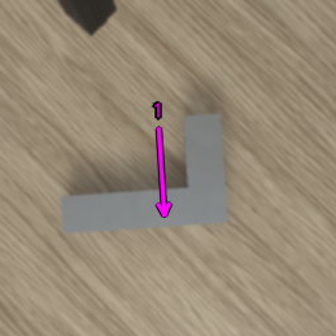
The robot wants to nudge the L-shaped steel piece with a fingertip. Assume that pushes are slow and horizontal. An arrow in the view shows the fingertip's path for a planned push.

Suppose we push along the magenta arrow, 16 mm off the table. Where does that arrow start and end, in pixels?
From [158, 128] to [164, 214]

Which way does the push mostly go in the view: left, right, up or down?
down

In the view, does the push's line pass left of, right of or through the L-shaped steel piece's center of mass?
Through it

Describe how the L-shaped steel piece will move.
It slides along with almost no turn.
